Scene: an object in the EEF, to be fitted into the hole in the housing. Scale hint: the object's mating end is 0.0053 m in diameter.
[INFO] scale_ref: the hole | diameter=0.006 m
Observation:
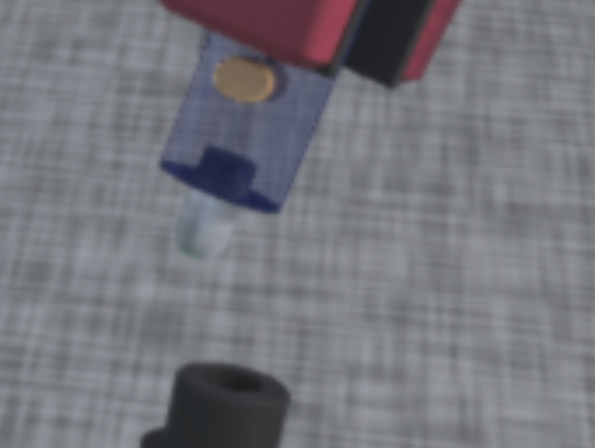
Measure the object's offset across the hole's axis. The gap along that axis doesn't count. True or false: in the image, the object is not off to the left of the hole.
False
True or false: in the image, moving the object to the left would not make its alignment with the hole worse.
False
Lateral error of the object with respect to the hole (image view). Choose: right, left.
Left
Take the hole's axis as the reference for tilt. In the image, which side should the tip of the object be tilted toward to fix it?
Right
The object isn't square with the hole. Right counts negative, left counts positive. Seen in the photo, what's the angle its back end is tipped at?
-11°
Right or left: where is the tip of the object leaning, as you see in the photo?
left
